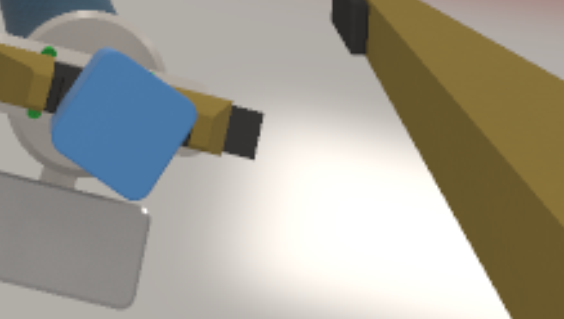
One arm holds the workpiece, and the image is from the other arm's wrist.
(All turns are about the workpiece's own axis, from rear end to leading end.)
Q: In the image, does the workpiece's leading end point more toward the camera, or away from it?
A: toward
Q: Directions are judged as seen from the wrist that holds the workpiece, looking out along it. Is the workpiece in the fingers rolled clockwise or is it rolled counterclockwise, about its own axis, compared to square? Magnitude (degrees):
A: 21° counterclockwise
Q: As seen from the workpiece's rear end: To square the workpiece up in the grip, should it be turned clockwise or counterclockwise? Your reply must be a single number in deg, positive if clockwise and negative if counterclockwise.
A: 21
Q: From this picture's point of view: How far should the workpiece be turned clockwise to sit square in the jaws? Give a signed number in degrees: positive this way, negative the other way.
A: -21
